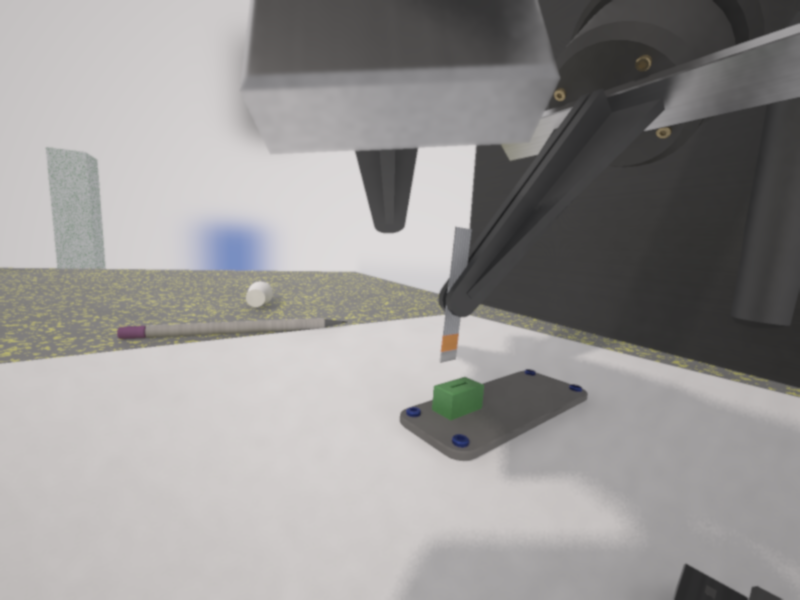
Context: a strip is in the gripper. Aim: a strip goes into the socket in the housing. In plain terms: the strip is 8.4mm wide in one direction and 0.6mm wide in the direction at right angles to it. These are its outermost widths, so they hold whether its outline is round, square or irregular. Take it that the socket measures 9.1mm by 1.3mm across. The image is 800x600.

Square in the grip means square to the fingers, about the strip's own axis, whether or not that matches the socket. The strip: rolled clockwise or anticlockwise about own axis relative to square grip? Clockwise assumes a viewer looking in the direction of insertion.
Anticlockwise
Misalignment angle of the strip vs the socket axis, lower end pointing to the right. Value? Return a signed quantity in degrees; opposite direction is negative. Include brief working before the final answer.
Lower end at (447, 361)
30 mm back along its center line: (457, 278)
If it were straight, that would be at (453, 278)
The difference has a component of 3.7 px to the right
At about 2.89 px/mm, that's 3.7 / 2.89 = 1.3 mm
Its rear end leans asin(1.3 / 30) = 2° that way, so its lower end points to the left
Final answer: -2
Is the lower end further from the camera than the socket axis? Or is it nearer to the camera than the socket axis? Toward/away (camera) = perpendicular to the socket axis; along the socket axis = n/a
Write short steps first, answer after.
Lower end at (447, 361), socket at (459, 384)
Gap along the axis ≈ 10.2 mm
Pushed straight in, it lands at (445, 387)
Its miss has a component of 4.7 px nearer to the camera
Scale that way ≈ 1.03 px/mm
Offset = 4.7 / 1.03 = 4.6 mm
Final answer: Nearer
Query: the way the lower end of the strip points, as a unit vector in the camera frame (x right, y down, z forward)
[-0.09, 0.98, 0.15]
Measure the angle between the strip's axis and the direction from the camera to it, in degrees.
72
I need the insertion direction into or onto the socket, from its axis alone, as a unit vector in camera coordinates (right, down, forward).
[-0.05, 0.99, 0.15]
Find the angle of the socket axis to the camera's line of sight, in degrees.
68
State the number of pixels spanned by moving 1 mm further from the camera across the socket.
1.0
